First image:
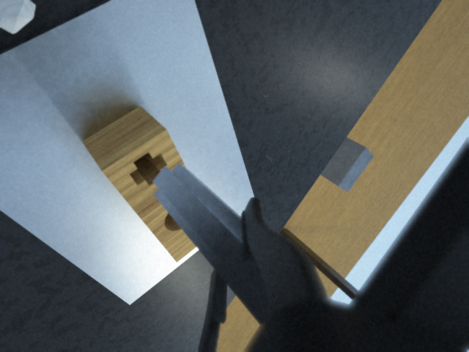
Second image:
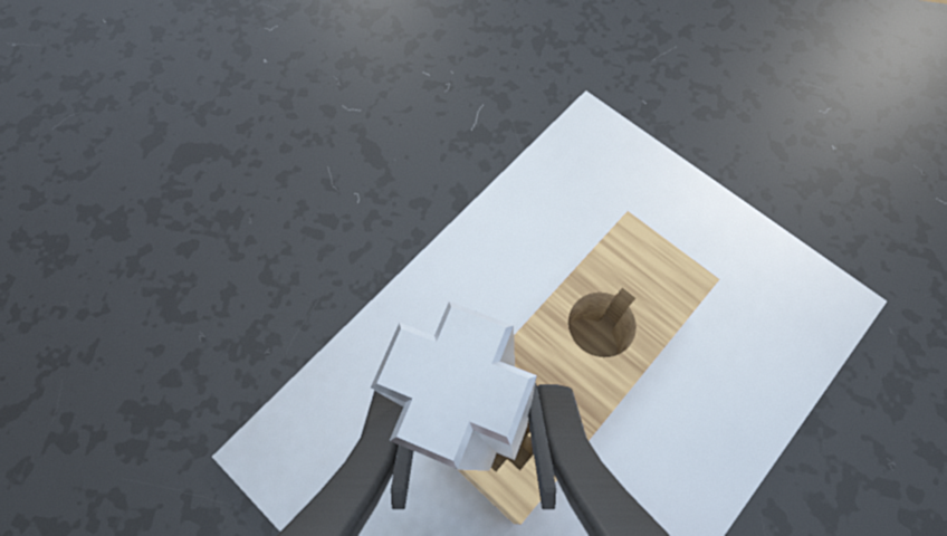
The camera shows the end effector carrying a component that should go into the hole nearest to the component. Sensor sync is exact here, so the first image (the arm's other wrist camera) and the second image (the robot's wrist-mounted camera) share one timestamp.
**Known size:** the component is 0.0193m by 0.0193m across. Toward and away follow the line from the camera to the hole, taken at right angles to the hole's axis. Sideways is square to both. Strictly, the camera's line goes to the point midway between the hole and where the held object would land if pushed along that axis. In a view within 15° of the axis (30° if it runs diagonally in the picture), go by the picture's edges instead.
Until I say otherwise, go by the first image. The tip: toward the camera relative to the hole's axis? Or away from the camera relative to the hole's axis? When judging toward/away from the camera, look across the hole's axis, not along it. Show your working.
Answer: Tip at [171, 182], hole at [149, 169]
Gap along the axis ≈ 23.7 mm
Pushed straight in, it lands at [151, 159]
Its miss has a component of 6.5 px toward the camera
Scale that way ≈ 1.46 px/mm
Offset = 6.5 / 1.46 = 4.5 mm
Answer: Toward

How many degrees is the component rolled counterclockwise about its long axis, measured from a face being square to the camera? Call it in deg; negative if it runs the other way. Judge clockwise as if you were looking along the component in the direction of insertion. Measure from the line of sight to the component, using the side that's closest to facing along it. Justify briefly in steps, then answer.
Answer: Across its tip, its midline runs from [160, 196] to [183, 167]
Square to the camera, that would run from [158, 194] to [185, 169]
So it's rolled about 11° counterclockwise
Answer: +11

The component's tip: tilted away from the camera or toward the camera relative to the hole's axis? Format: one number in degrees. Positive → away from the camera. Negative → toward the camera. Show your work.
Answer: If it were straight, the component would be seen about 44° from end-on
It's seen about 38° from end-on
Its tail end leans 44 - 38 = 6° toward the camera, so its tip points away from the camera
Answer: +6

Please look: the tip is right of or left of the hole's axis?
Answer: Right

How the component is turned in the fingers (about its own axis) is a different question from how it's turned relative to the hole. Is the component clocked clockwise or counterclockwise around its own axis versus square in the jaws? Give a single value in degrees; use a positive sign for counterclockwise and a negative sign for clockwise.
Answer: -22

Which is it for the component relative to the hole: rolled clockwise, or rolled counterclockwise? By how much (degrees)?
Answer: 20° counterclockwise

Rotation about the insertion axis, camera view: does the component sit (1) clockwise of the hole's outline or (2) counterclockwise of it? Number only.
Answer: 2

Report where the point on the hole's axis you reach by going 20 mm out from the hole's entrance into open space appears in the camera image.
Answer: [165, 188]

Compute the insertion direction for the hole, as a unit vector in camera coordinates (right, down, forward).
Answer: [-0.59, -0.50, 0.63]

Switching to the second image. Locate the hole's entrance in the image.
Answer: [505, 436]

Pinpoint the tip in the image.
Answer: [486, 429]

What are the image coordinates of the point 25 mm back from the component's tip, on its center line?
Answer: [481, 421]

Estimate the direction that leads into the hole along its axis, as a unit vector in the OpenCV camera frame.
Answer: [0.00, 0.38, 0.93]

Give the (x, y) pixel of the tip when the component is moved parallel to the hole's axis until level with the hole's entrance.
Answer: [485, 439]

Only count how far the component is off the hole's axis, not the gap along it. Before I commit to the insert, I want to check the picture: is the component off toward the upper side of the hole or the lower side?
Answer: It's off toward the lower side in the picture.
